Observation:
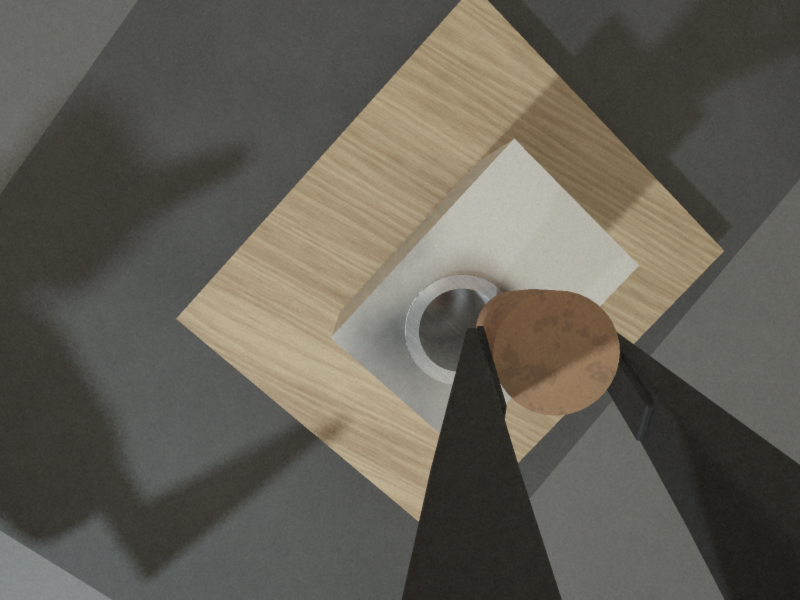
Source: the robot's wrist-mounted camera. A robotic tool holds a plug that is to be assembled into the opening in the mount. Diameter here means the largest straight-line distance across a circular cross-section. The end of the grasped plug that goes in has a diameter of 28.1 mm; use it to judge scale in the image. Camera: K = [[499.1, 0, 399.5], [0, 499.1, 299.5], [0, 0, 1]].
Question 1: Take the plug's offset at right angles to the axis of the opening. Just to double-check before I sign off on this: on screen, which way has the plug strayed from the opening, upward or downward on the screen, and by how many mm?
Upward, 2 mm
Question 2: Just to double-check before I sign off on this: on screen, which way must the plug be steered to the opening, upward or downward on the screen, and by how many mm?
Downward, 2 mm
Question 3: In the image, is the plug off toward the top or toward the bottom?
Top
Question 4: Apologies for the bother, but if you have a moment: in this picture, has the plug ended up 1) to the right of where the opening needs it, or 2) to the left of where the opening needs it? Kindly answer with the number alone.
1
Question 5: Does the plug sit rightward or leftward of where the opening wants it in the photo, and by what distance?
Rightward, 15 mm
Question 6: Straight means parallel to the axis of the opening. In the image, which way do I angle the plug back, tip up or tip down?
Tip up
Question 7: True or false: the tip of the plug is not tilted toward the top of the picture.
True
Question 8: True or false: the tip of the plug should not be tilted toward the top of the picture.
False
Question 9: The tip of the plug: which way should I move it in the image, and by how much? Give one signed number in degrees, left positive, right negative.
3°
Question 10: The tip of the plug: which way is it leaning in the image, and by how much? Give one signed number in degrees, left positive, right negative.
-3°
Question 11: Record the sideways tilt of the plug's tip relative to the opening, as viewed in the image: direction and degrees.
Right, 3°
